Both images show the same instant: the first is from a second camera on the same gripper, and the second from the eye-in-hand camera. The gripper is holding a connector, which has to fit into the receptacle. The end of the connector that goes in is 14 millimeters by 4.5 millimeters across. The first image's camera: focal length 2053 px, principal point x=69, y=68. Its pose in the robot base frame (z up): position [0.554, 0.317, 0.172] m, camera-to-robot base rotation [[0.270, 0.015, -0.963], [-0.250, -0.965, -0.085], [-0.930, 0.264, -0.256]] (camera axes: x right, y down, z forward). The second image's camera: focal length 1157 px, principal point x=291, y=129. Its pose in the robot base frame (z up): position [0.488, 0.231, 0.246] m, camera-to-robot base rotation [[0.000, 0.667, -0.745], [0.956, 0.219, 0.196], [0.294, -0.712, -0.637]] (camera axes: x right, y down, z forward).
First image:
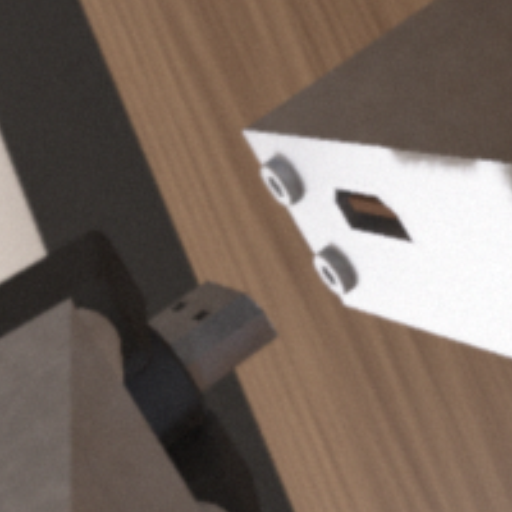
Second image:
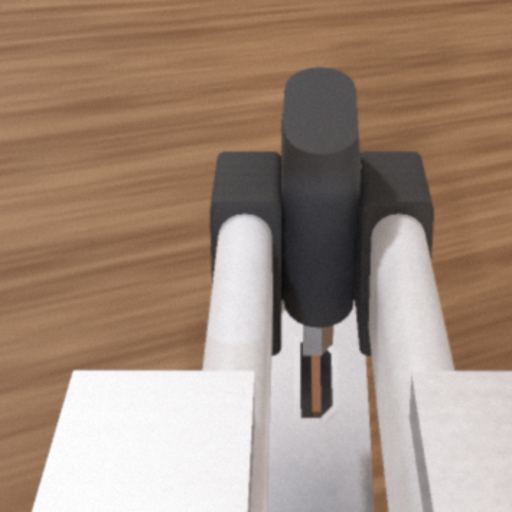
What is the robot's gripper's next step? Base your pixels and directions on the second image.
It's lined up and straight, so slide it straight in.
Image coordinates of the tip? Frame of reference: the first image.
x=239, y=305
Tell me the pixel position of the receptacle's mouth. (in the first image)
x=368, y=213
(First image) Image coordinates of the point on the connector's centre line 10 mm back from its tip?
x=152, y=367
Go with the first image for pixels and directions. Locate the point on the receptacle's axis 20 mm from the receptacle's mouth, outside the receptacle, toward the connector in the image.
x=197, y=334
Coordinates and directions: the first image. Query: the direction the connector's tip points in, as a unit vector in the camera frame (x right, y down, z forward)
[0.81, -0.54, 0.22]
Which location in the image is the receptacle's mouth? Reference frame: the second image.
x=316, y=379
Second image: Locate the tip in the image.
x=317, y=318
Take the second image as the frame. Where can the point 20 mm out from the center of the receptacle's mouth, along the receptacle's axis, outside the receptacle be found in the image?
x=318, y=298
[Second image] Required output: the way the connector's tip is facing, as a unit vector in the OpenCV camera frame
[0.00, 0.75, 0.67]
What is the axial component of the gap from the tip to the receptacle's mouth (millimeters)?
15
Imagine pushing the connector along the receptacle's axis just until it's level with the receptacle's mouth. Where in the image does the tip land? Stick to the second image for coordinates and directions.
x=316, y=379
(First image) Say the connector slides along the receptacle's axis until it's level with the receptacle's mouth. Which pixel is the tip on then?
x=369, y=213
